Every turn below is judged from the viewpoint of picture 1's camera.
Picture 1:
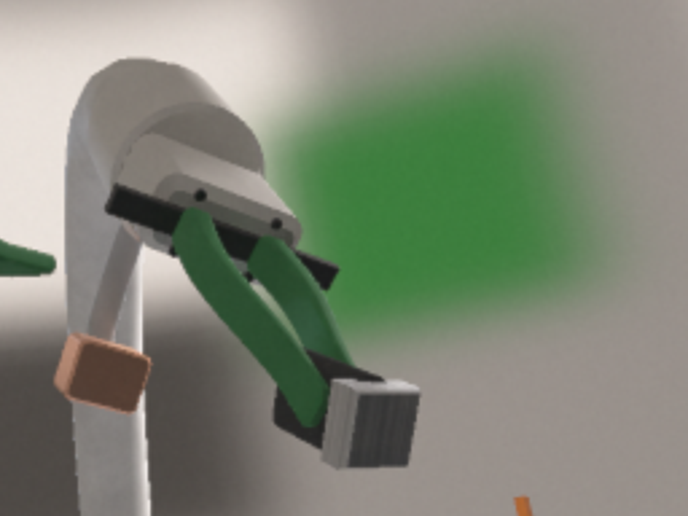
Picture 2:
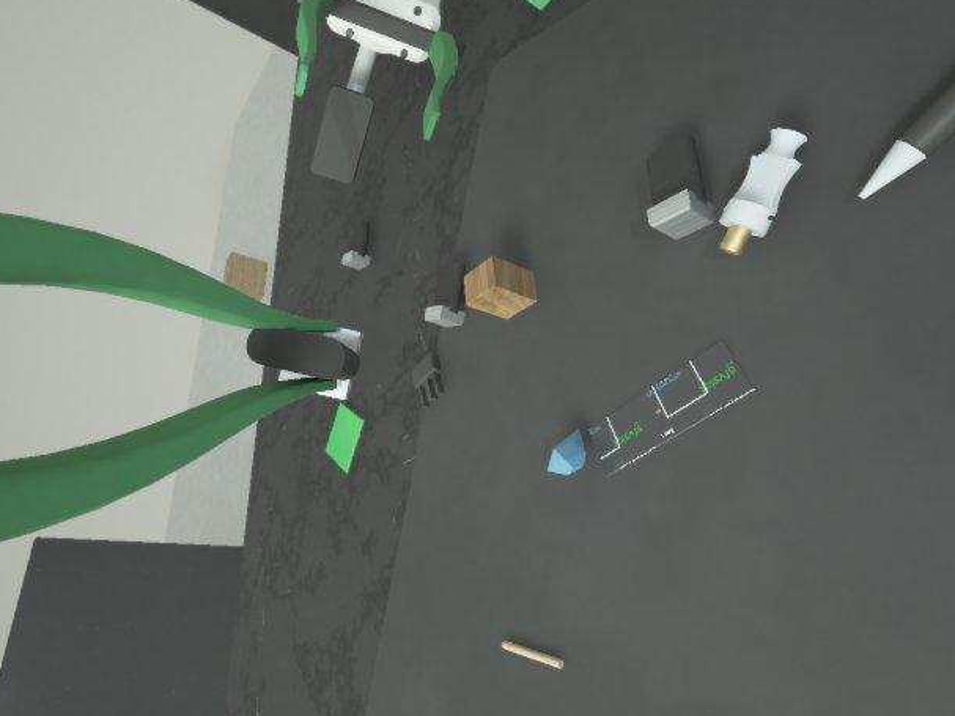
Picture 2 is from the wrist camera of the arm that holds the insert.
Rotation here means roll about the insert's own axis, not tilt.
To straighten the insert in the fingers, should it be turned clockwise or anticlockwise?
Clockwise
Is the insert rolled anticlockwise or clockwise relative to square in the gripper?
Anticlockwise
